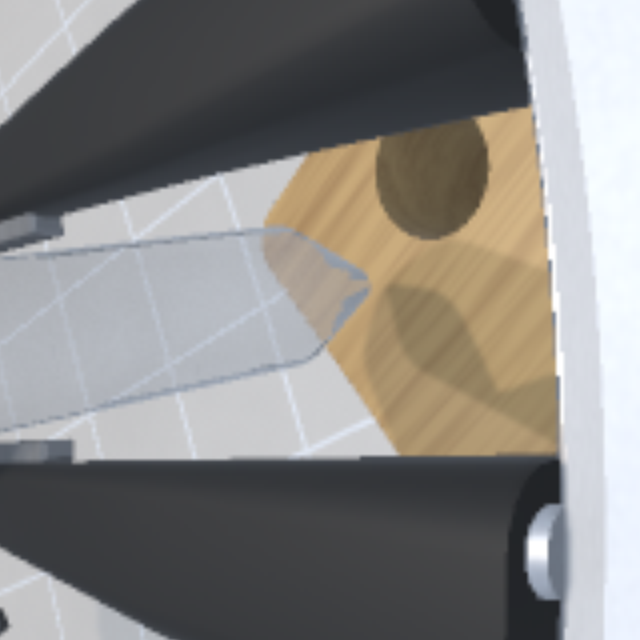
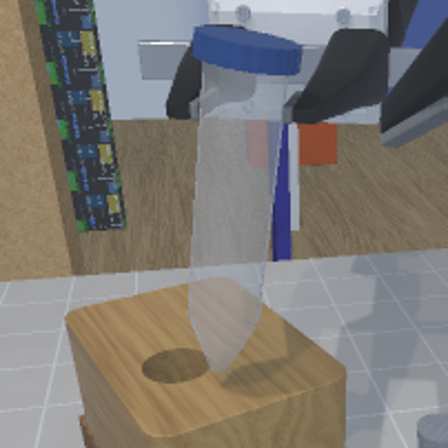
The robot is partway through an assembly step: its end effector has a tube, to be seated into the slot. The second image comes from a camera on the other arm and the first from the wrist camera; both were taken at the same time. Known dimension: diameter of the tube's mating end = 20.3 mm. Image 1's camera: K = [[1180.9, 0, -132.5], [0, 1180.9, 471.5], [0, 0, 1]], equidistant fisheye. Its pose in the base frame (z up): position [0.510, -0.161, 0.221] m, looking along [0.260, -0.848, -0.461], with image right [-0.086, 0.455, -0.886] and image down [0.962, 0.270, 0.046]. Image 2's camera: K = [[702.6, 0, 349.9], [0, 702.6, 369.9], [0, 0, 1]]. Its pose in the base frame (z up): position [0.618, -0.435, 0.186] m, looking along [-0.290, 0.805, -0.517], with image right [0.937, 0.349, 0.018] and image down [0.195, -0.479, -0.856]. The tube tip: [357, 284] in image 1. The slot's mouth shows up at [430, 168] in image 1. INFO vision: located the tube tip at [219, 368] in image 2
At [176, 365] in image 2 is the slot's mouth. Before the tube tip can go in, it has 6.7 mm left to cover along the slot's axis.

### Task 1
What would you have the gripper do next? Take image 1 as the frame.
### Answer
Swing the tube's rear end 9° toward the top of the picture and 3° further from the camera, pivoting on its tip. Shift the tube 19 mm toward the top of the picture and 6 mm nearer to the camera. Then push it straight in.
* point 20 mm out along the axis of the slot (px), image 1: [349, 150]
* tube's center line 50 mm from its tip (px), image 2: [233, 209]
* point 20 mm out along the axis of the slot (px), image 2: [169, 309]
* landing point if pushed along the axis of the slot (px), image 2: [220, 387]
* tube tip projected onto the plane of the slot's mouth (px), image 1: [383, 287]
